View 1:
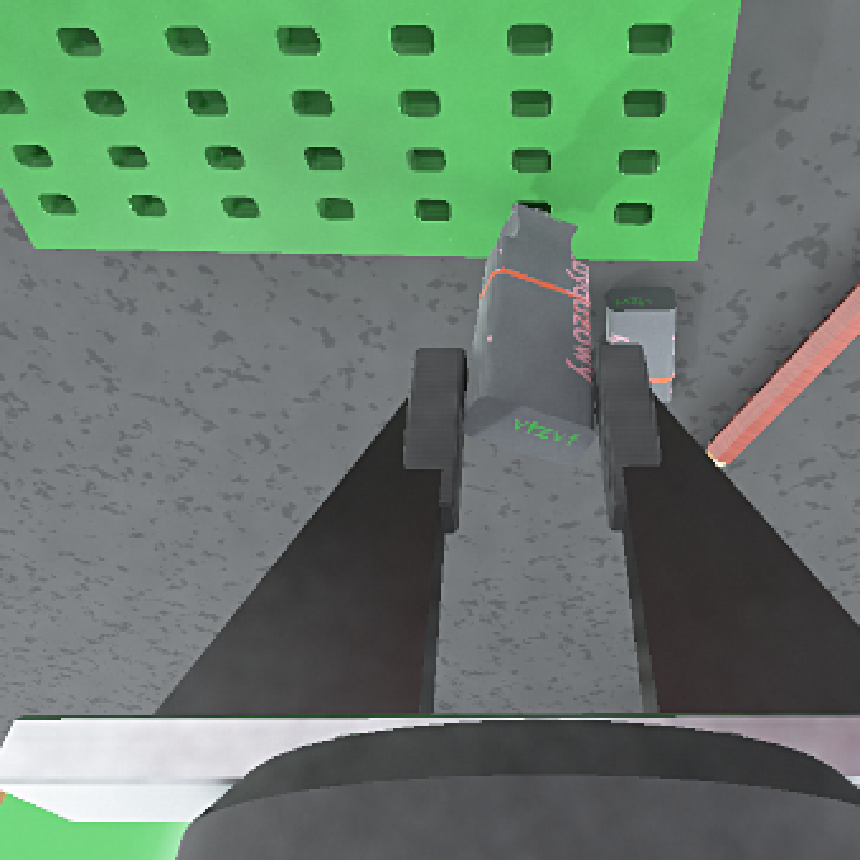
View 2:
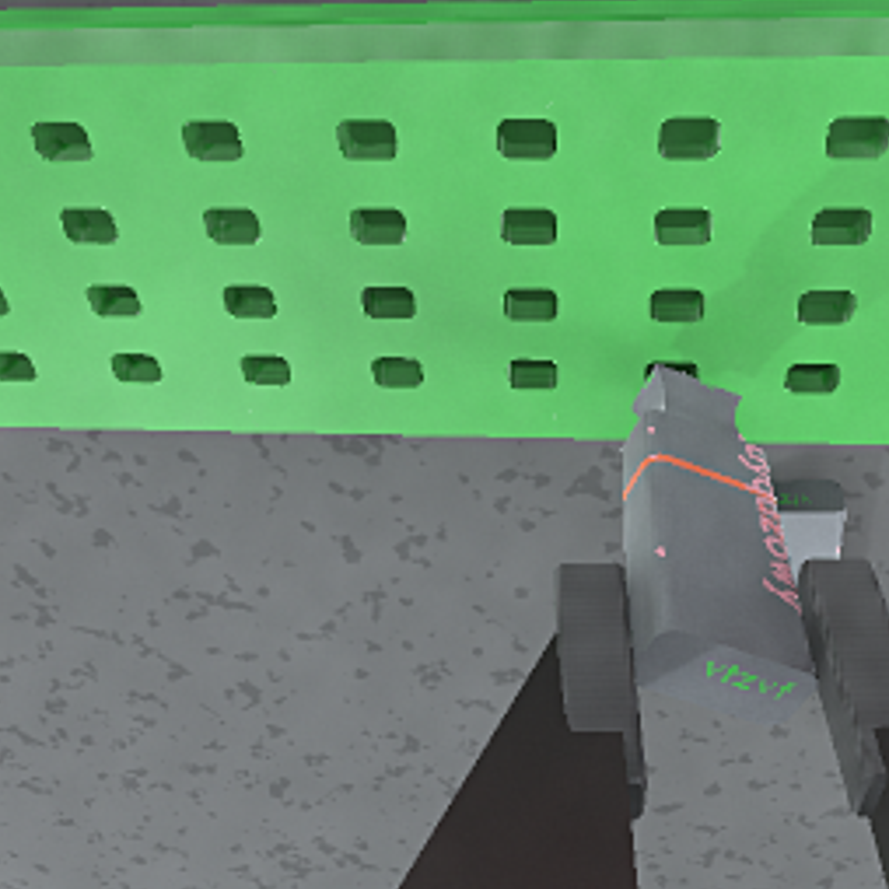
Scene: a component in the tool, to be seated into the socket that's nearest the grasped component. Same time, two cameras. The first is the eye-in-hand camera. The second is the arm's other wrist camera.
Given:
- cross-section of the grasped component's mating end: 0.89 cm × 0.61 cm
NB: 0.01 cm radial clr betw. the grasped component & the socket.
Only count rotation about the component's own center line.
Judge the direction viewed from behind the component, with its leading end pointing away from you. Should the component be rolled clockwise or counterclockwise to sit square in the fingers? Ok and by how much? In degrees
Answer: counterclockwise, 24 degrees
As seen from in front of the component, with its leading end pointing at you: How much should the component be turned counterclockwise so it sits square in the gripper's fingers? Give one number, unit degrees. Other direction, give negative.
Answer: -24
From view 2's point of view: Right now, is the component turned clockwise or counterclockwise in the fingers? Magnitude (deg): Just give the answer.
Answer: clockwise, 24 degrees
